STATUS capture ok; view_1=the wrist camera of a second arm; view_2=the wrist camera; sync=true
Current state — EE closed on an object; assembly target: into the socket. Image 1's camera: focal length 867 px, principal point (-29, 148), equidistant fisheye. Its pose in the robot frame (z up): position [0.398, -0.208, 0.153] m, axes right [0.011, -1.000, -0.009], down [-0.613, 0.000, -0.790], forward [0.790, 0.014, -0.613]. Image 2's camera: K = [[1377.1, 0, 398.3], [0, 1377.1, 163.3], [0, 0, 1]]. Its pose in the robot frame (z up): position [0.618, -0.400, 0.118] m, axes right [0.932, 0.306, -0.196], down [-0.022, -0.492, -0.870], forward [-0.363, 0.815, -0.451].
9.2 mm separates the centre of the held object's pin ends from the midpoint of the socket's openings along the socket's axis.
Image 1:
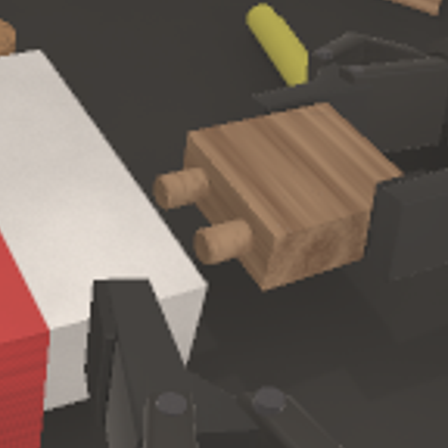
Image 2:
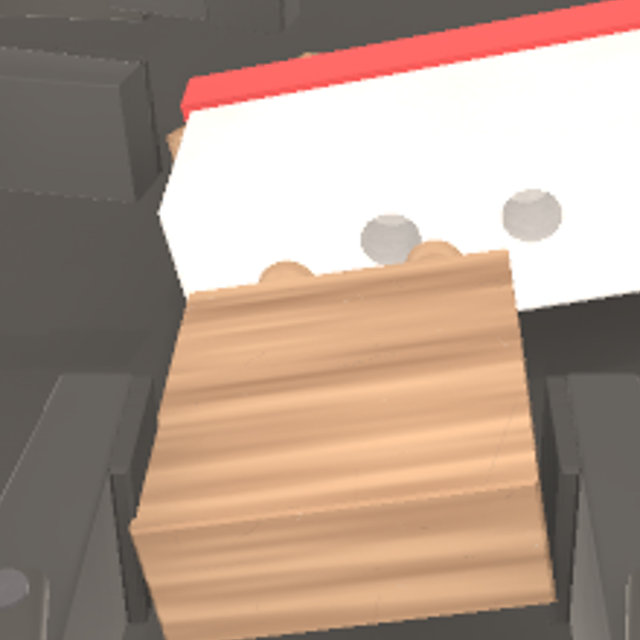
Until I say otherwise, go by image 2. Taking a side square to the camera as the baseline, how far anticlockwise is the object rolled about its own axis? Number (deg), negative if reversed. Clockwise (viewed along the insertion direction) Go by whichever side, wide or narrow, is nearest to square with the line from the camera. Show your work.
Across its tip, its midline runs from (260, 287) to (463, 259)
Square to the camera, that would run from (258, 268) to (464, 278)
So it's rolled about 13° anticlockwise
Answer: +13
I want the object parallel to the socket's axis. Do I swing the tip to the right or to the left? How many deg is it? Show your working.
Tip at (361, 273)
50 mm back along its center line: (348, 524)
If it were straight, that would be at (349, 523)
The difference has a component of 1.0 px to the left
At about 9.41 px/mm, that's 1.0 / 9.41 = 0.1 mm
Its back end leans asin(0.1 / 50) = 0° that way
Answer: 0 degrees
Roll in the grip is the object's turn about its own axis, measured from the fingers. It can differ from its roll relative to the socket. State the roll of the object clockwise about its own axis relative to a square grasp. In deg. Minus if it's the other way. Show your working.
Across its tip, its midline runs from (260, 287) to (463, 259)
Square in the fingers, that would run from (258, 273) to (464, 273)
So it's rolled about 9° anticlockwise
Answer: -9
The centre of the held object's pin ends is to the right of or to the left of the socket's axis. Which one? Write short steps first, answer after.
Tip at (361, 273), socket at (461, 228)
Gap along the axis ≈ 9.2 mm
Pushed straight in, it lands at (362, 239)
Its miss has a component of 98.4 px to the left
Scale that way ≈ 6.94 px/mm
Offset = 98.4 / 6.94 = 14.2 mm
Answer: left
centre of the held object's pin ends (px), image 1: (180, 219)
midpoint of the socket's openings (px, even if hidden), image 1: (118, 192)
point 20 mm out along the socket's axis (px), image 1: (190, 175)
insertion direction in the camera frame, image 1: [-0.95, 0.19, -0.23]
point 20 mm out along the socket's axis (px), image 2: (467, 304)
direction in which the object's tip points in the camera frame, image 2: [0.00, -0.46, 0.89]
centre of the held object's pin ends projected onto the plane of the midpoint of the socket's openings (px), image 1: (145, 228)
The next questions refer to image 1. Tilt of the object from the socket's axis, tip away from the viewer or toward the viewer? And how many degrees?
0 degrees
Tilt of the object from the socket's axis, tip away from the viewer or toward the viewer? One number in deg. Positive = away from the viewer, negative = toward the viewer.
0
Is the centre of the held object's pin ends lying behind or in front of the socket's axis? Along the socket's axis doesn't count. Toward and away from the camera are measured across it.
in front
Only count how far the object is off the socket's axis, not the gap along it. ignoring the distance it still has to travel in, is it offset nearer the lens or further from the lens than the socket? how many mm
nearer the lens, 10.6 mm
